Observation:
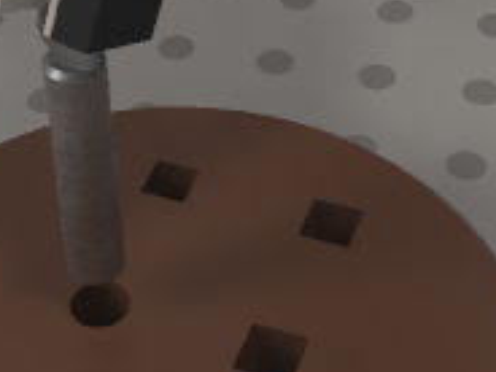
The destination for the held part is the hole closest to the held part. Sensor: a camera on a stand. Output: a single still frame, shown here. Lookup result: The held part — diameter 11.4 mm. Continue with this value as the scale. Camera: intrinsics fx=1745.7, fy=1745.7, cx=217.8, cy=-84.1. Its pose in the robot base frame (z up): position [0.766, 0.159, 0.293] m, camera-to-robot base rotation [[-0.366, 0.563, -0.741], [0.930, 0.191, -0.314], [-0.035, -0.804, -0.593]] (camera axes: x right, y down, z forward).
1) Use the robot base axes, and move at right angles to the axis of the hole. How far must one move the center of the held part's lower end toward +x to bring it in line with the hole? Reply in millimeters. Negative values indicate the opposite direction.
-0.5
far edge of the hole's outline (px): [97, 281]
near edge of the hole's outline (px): [102, 327]
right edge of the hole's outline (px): [130, 300]

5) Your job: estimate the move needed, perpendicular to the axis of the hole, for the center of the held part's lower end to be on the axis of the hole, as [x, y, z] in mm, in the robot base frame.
[-0.5, -0.5, 0.0]
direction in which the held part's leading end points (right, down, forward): [0.04, 0.80, 0.59]
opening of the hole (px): [100, 304]

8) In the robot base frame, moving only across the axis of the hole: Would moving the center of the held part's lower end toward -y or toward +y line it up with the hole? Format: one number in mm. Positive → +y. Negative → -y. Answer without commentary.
-0.5
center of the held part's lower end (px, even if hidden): [96, 266]

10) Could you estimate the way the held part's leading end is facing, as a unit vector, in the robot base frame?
[0.00, 0.00, -1.00]
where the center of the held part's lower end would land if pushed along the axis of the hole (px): [101, 306]

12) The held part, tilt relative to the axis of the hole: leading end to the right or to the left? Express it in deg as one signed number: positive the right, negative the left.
0

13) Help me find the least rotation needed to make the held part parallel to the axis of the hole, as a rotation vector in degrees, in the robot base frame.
[0, 0, 0]
